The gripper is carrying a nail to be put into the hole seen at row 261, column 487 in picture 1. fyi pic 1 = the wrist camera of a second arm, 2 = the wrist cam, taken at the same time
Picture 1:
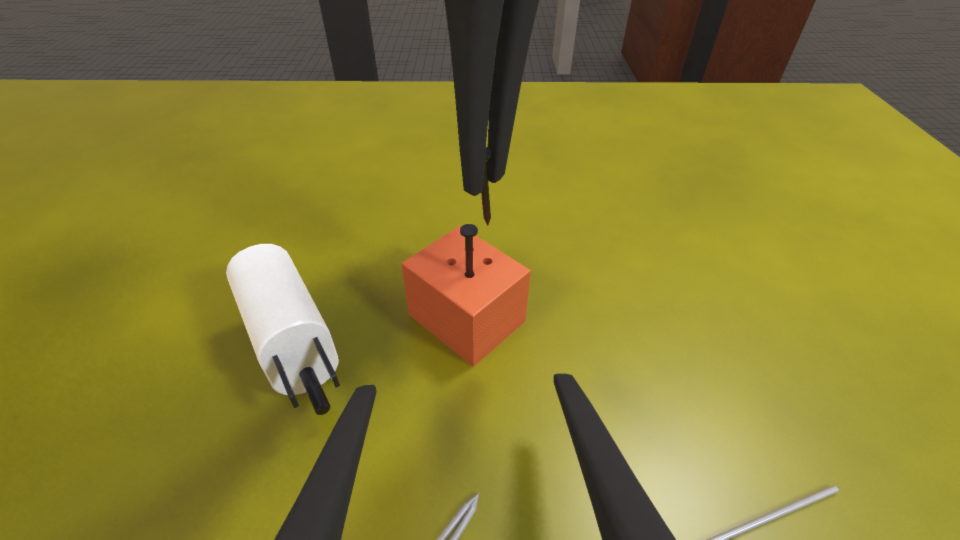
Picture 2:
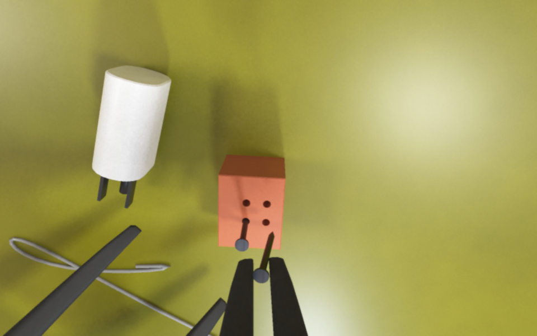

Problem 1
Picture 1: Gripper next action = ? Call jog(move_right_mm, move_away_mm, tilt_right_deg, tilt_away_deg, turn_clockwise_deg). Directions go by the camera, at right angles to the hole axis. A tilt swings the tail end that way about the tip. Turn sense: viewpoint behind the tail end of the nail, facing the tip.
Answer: jog(0.1, -4.3, 4, 6, 0)
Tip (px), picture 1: (487, 225)
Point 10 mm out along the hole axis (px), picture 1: (487, 240)
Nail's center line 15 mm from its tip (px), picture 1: (485, 192)
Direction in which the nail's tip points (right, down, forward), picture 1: [0.07, 0.65, 0.76]
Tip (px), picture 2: (272, 231)
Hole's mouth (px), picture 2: (265, 222)
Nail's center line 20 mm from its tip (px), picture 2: (265, 258)
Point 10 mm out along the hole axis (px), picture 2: (265, 233)
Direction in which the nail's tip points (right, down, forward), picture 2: [0.13, -0.34, 0.93]
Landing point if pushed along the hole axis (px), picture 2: (273, 217)
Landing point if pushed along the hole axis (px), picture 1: (487, 253)

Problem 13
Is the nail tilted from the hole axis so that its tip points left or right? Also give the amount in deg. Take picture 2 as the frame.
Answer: 7 degrees right

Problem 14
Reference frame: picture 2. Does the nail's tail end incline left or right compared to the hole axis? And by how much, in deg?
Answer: 7 degrees left
